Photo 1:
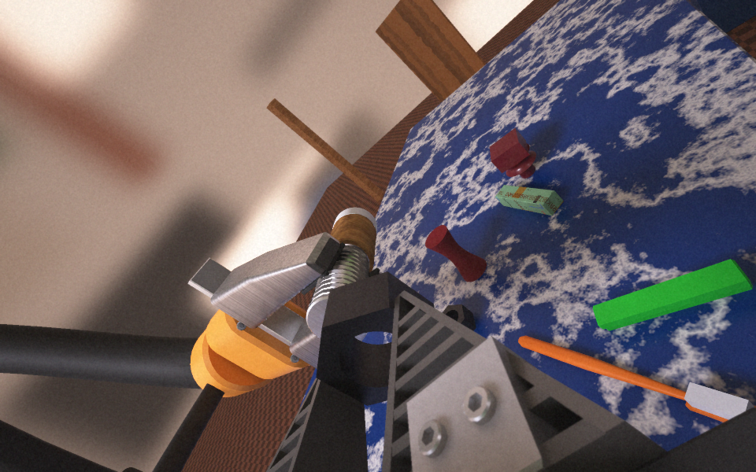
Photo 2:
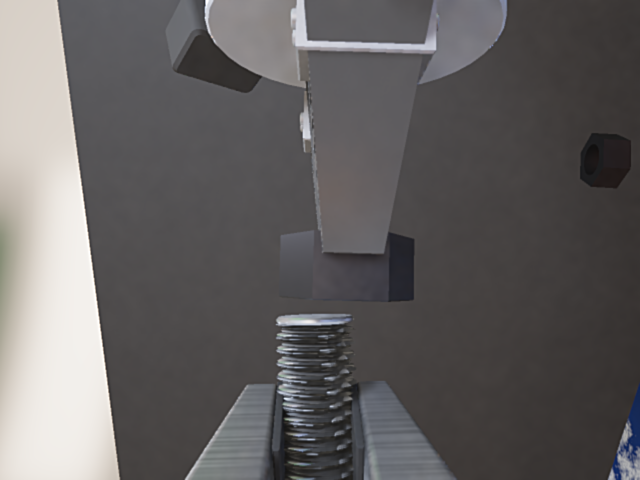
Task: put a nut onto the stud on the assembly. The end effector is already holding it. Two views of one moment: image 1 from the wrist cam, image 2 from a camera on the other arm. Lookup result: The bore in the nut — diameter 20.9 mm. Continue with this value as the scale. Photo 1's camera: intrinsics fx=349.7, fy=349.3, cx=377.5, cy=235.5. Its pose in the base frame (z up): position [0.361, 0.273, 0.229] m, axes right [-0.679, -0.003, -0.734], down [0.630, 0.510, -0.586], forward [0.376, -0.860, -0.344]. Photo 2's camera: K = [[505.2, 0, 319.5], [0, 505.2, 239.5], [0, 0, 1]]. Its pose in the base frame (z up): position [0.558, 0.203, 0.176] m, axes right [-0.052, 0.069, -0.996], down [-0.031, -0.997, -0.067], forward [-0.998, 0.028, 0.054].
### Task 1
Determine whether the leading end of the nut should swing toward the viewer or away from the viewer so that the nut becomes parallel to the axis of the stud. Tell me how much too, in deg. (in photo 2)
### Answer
1° toward

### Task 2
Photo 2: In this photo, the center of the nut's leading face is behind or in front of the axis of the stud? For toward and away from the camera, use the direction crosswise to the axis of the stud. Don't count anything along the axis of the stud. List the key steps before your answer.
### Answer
Photo 2: leading end at (346, 298), stud at (315, 315)
Photo 1: leading end at (377, 319), stud at (334, 321)
Let g be the gap along the axis, d the offset away from photo 2's camera, and s the offset to the right in photo 2
s ≈ 8.2 mm
In photo 2 it looks 4.4 mm out along the axis: 1.0 g + 0.05 d = 4.4
In photo 1 it looks -3.1 mm out along the axis: 0.63 g - 0.69 d + 0.37 s = -3.1
Solving: g = 3.8 mm, d = 12.3 mm
Final answer: behind

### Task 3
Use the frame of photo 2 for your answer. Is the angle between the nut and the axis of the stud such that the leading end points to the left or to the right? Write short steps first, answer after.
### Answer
Leading end at (346, 298)
10 mm back along its center line: (347, 262)
If it were straight, that would be at (345, 262)
The difference has a component of 1.8 px to the right
At about 3.63 px/mm, that's 1.8 / 3.63 = 0.5 mm
Its back end leans asin(0.5 / 10) = 3° that way, so its leading end points to the left
Final answer: left

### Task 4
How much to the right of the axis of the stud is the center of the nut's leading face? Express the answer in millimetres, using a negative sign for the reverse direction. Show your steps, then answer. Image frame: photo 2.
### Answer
Leading end at (346, 298), stud at (315, 315)
Gap along the axis ≈ 3.8 mm
Pushed straight on, it lands at (346, 312)
Its miss has a component of 31.6 px to the right
Scale that way ≈ 3.83 px/mm
Offset = 31.6 / 3.83 = 8.3 mm
Final answer: 8.3
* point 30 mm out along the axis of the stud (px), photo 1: (317, 395)
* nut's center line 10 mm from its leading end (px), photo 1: (377, 342)
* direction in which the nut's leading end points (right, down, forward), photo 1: [0.00, -0.45, 0.89]
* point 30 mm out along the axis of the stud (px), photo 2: (312, 197)
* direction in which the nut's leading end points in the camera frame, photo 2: [-0.03, 1.00, -0.08]
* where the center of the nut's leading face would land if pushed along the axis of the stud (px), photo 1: (377, 312)
